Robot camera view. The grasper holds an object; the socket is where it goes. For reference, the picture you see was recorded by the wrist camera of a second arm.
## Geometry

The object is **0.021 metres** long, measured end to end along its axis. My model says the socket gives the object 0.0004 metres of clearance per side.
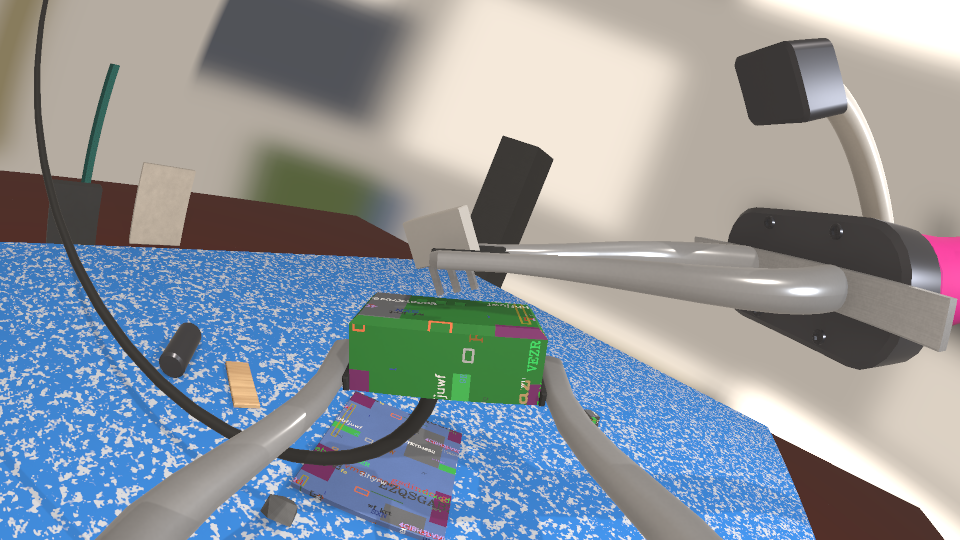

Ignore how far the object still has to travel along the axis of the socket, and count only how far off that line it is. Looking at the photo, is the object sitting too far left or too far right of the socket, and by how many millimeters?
Too far right, 4.0 mm
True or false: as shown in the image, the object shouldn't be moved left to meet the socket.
False
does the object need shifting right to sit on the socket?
no
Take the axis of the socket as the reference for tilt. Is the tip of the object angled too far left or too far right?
Too far right
